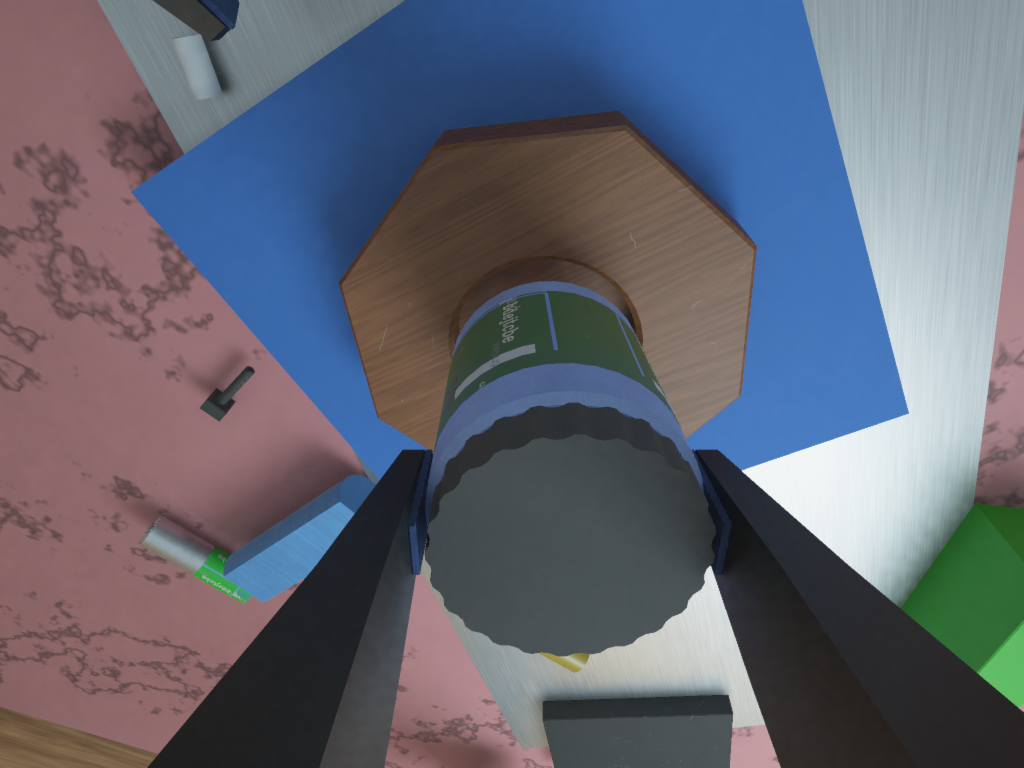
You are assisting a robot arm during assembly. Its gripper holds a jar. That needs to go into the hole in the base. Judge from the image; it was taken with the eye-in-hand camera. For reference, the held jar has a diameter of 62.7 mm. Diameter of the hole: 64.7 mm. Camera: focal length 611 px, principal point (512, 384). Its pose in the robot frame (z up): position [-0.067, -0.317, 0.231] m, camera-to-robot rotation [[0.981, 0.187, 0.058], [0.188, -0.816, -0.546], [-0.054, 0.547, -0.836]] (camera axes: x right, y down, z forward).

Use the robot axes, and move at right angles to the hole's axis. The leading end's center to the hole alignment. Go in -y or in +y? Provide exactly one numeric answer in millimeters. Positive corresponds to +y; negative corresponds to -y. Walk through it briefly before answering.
Move right ≈ -0.5 mm, along [0.98, 0.20, 0.00]
Move away from the camera ≈ 0.5 mm, along [0.20, -0.98, 0.00]
y: -0.5 × 0.2 + 0.5 × -0.98 = -0.6 mm
Answer: -0.6

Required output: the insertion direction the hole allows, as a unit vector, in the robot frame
[0.00, 0.00, -1.00]

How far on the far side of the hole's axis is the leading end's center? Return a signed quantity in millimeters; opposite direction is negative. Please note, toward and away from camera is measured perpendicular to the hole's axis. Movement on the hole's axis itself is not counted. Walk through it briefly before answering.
Leading end at (545, 370), hole at (544, 347)
Gap along the axis ≈ 15.6 mm
Pushed straight in, it lands at (546, 346)
Its miss has a component of 1.1 px towards the camera
Scale that way ≈ 2.46 px/mm
Offset = 1.1 / 2.46 = 0.4 mm
Answer: -0.4

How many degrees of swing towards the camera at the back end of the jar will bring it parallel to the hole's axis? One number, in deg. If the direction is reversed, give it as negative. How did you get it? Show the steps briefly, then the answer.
Leading end at (545, 370)
50 mm back along its center line: (556, 454)
If it were straight, that would be at (544, 470)
The difference has a component of 14.7 px towards the camera
At about 2.93 px/mm, that's 14.7 / 2.93 = 5.0 mm
Its back end leans asin(5.0 / 50) = 6° that way, so its leading end points away from the camera
Answer: -6

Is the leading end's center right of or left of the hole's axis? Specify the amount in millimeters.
0.5 mm right

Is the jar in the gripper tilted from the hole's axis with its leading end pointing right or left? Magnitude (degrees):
4° left

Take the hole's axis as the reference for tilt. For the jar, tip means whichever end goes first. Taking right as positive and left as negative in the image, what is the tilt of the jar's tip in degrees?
-4°

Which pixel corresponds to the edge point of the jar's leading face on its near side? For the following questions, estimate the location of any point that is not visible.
(546, 285)

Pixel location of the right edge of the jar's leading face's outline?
(633, 369)

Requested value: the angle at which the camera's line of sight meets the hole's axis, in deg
30

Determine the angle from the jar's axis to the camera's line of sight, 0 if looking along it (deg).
26

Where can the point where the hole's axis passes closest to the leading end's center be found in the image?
(544, 371)

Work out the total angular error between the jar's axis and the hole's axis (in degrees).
7
